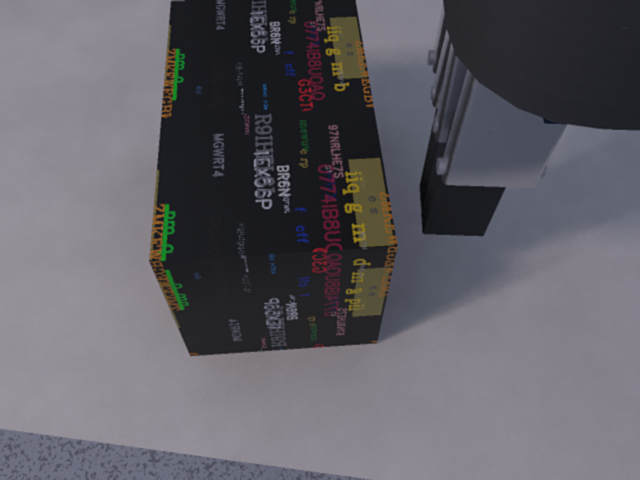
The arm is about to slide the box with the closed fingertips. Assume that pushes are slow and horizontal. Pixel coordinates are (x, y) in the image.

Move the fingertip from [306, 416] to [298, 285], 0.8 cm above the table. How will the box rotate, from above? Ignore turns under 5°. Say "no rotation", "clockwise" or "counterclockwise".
no rotation
